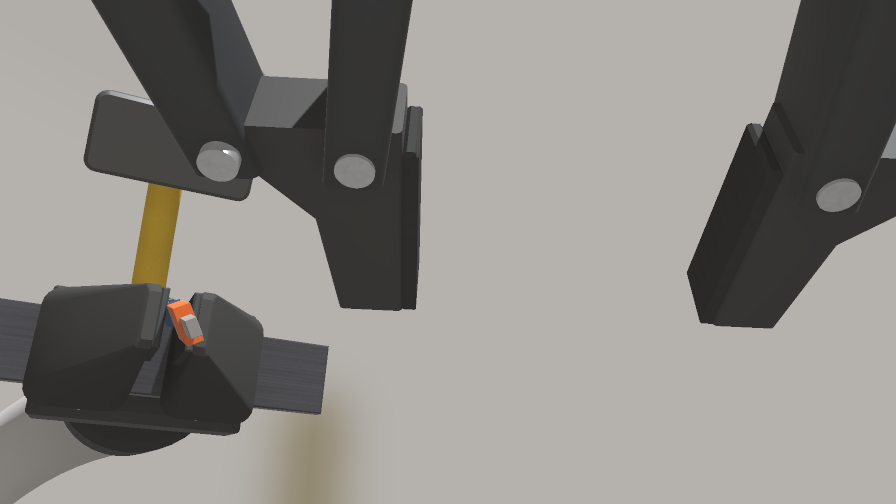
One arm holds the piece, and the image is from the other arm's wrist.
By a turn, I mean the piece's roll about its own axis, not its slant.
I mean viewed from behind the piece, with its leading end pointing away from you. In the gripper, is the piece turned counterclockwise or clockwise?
clockwise
